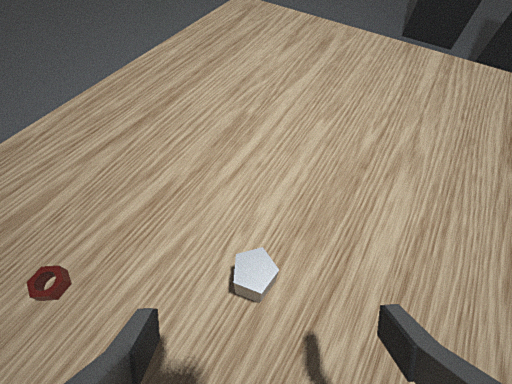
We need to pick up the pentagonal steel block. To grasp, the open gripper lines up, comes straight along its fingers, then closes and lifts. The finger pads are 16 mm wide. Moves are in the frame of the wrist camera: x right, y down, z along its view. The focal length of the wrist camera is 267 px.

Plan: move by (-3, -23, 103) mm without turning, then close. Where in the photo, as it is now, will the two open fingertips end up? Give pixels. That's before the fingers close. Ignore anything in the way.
(199, 237) and (319, 235)

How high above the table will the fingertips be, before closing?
33 mm

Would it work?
No.
